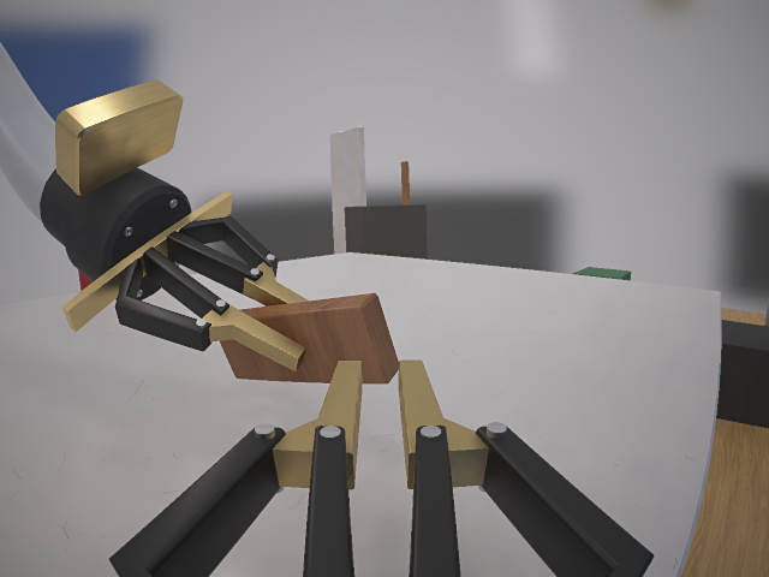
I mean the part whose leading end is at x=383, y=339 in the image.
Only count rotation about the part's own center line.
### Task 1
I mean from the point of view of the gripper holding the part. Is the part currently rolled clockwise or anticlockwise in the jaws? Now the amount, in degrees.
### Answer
anticlockwise, 12°
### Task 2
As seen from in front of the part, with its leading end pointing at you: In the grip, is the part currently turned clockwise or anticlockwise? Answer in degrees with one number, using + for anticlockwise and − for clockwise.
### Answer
-12
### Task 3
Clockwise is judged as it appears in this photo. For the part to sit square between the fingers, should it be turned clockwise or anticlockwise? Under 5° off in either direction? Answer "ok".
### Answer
anticlockwise
